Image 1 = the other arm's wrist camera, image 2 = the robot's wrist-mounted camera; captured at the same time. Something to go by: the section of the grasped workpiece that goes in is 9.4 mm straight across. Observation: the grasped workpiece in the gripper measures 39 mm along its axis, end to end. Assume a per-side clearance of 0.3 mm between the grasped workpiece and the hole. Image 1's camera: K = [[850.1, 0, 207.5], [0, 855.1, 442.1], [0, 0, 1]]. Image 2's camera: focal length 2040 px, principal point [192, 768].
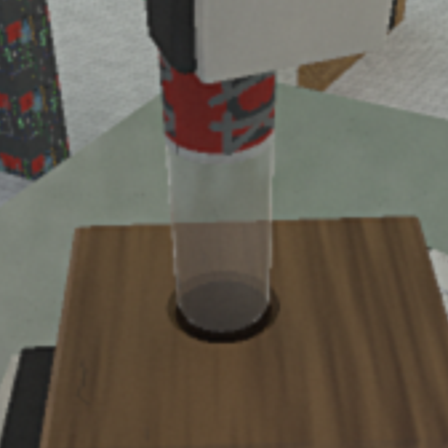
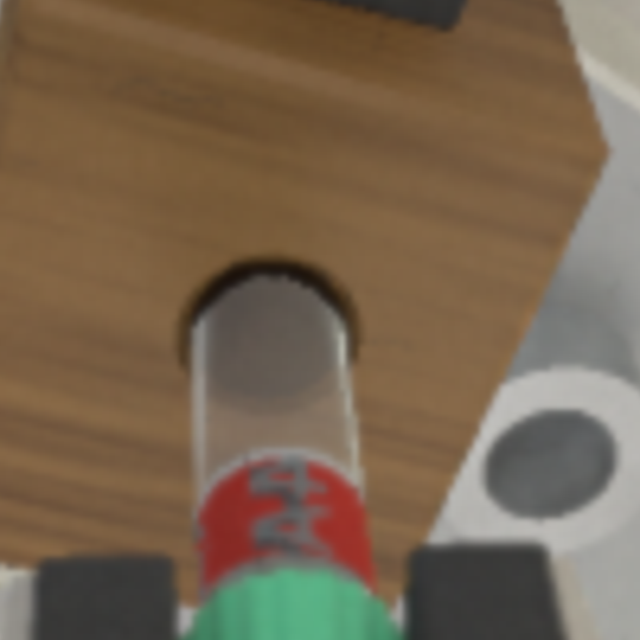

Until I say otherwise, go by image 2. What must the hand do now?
It's lined up and straight, so push it straight in.

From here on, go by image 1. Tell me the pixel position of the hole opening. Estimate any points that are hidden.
[223, 305]

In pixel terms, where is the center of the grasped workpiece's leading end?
[223, 304]

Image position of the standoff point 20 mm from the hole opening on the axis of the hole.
[219, 122]

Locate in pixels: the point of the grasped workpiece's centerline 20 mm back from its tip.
[219, 121]

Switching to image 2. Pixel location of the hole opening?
[268, 337]

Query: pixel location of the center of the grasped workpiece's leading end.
[268, 338]

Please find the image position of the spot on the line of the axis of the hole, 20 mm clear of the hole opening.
[282, 529]

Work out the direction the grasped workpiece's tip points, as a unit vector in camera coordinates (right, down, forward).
[-0.01, -0.69, 0.73]

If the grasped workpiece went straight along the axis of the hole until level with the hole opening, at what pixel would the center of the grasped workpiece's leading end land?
[268, 337]

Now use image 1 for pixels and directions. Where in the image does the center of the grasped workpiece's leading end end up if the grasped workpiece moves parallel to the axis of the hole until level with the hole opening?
[223, 305]
